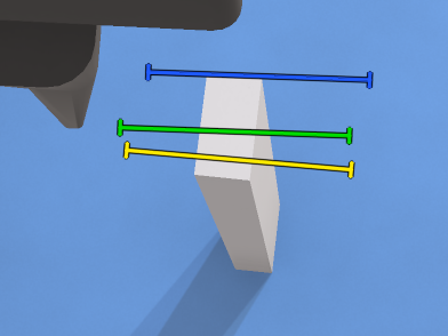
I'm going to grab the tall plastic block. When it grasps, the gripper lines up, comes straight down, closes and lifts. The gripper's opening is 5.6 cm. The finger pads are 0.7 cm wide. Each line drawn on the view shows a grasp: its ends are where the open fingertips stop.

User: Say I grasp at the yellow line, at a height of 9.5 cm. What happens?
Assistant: It's held firmly, and lifts cleanly.
